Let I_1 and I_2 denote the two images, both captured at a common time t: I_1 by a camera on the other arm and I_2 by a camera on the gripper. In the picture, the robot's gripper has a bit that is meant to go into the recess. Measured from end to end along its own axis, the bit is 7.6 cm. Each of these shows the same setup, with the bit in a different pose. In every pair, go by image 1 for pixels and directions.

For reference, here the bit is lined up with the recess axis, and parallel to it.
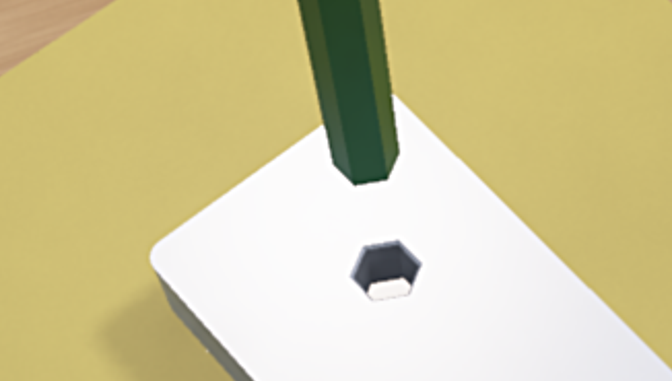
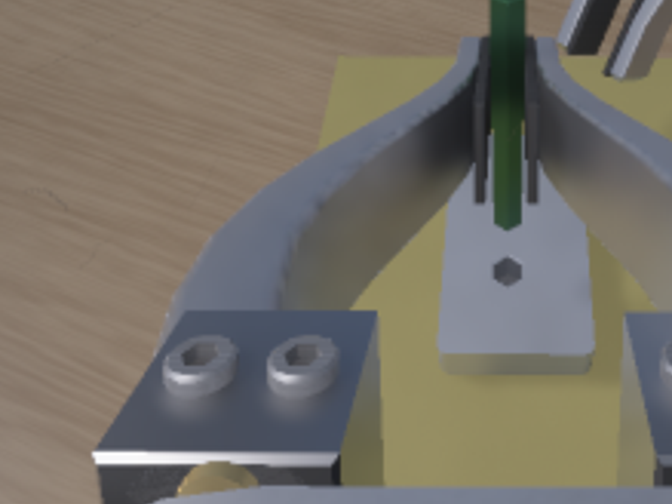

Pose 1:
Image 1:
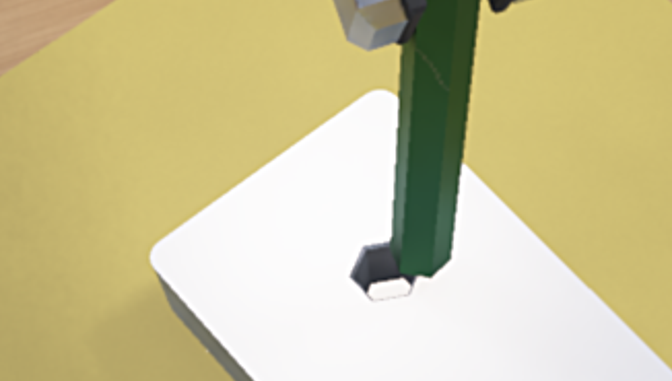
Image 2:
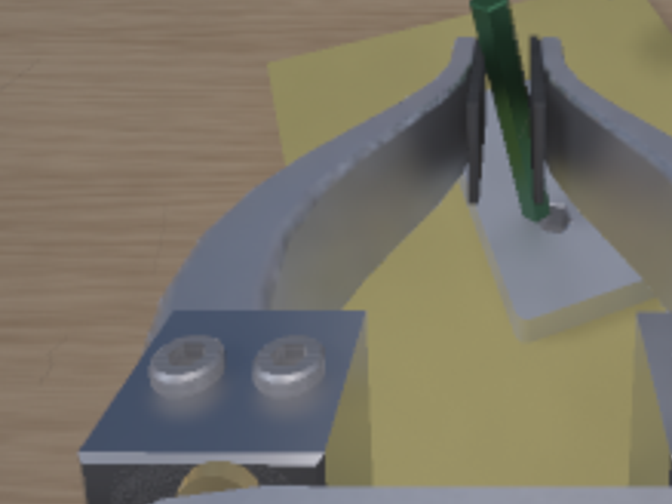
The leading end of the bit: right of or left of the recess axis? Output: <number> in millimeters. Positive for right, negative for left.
5
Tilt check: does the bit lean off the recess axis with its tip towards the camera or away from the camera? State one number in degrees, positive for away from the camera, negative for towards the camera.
-4

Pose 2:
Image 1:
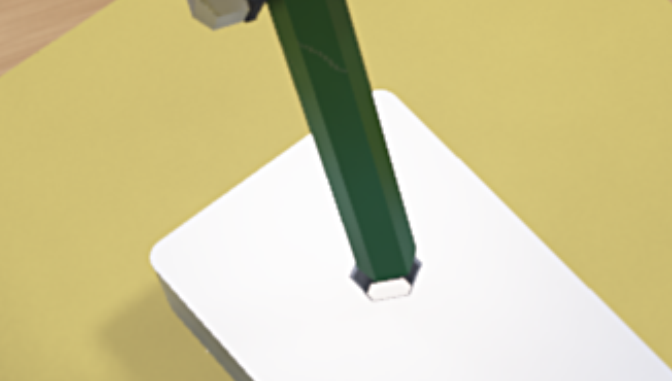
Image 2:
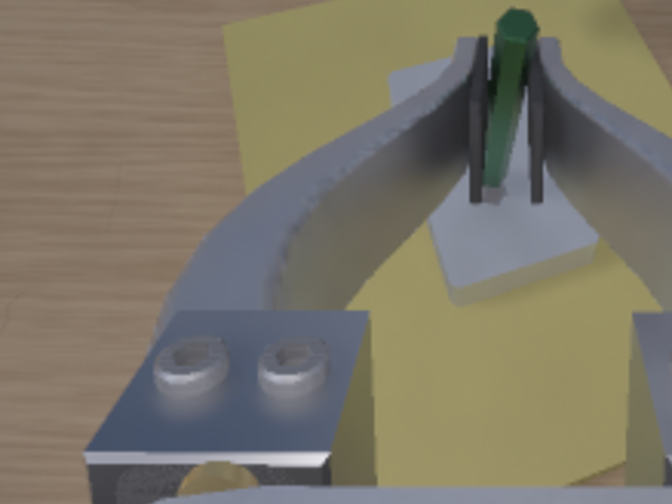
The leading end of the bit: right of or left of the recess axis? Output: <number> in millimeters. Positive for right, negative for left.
0
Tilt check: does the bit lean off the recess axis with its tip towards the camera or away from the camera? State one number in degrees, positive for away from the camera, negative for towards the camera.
-9
